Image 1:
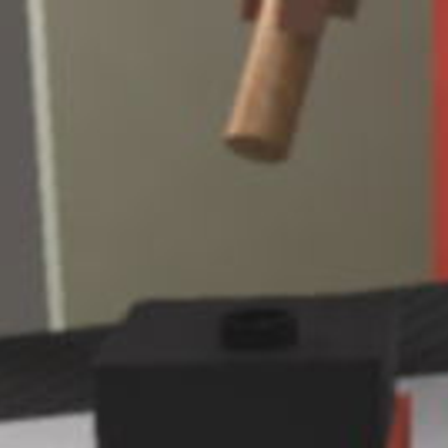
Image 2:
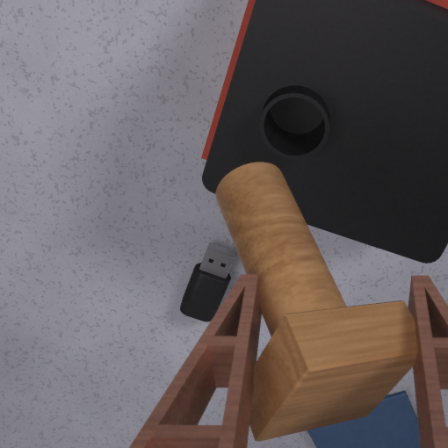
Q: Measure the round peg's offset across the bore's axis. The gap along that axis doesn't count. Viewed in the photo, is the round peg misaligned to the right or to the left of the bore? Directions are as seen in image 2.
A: Left
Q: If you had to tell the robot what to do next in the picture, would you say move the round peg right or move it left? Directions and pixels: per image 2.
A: I'd say move it right.
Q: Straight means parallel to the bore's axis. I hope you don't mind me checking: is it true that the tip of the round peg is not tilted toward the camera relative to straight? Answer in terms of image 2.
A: No
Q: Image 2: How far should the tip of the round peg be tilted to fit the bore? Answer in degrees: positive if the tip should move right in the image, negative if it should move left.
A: +28.3°
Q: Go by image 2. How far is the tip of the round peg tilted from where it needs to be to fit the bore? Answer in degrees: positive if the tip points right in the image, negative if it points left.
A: -28.3°
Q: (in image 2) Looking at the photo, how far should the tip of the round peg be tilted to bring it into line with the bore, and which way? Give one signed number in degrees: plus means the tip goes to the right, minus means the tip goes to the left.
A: 28.3°
